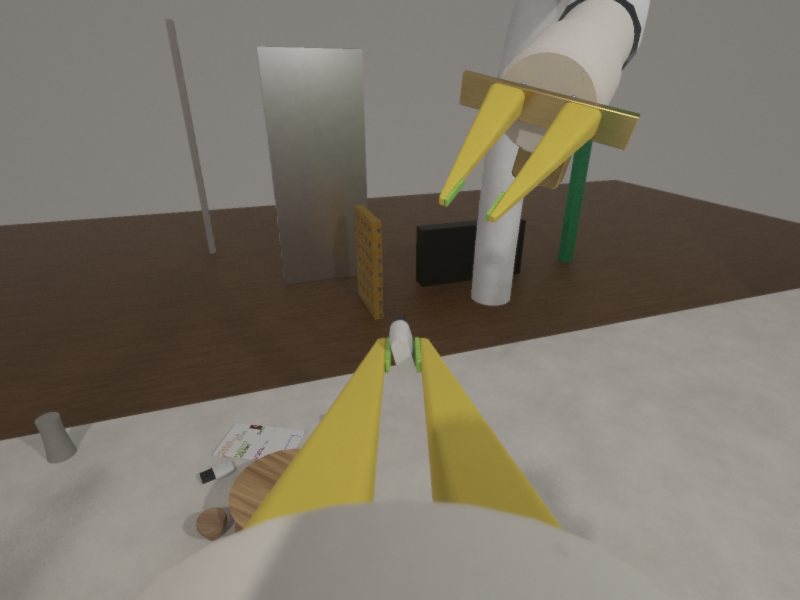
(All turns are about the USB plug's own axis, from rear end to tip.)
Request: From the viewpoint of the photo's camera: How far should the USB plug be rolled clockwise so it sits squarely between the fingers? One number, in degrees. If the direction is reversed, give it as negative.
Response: 16.2

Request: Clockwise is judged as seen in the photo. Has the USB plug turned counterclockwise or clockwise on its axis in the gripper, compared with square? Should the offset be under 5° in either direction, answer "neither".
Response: Counterclockwise
